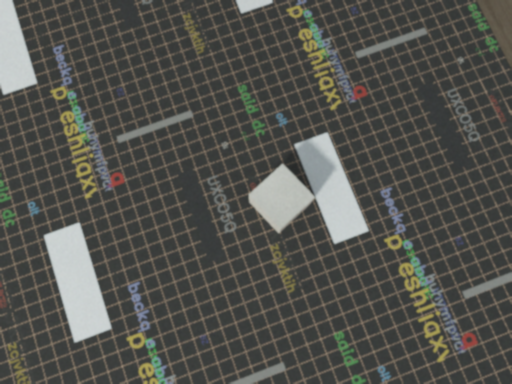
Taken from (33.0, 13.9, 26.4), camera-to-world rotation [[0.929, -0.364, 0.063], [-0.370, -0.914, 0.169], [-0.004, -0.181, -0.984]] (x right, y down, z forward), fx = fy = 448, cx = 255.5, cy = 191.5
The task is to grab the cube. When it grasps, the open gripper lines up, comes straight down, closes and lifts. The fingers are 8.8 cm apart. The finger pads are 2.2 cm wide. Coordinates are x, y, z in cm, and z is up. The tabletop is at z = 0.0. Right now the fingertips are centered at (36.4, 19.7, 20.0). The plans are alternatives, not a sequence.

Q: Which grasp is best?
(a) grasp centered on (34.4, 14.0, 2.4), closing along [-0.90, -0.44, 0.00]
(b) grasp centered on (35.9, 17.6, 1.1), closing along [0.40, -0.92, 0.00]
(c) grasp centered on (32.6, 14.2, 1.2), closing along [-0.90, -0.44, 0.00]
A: (b)

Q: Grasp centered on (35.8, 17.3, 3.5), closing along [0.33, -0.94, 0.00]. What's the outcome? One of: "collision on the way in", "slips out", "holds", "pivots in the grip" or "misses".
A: misses
